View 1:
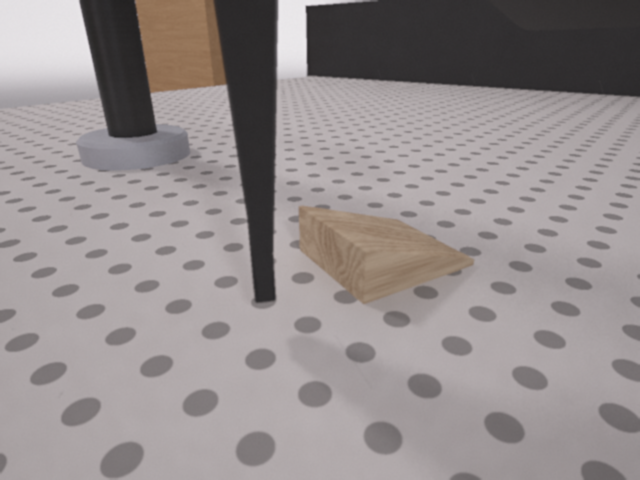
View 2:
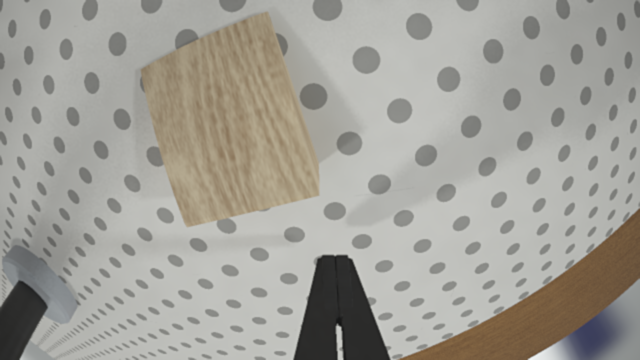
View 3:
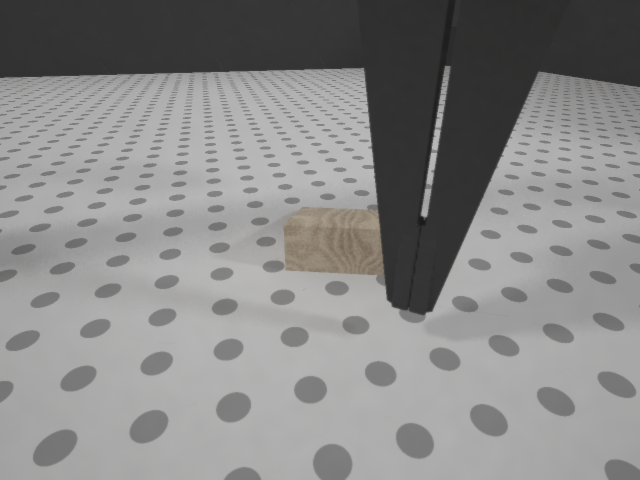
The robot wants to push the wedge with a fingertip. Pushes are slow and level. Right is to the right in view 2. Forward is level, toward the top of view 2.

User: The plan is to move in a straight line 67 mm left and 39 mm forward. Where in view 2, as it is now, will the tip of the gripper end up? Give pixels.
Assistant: (164, 182)

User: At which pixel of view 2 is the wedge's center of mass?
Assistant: (231, 139)

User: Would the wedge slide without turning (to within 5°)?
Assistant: No.

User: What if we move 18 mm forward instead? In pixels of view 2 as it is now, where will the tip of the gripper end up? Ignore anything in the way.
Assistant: (335, 227)
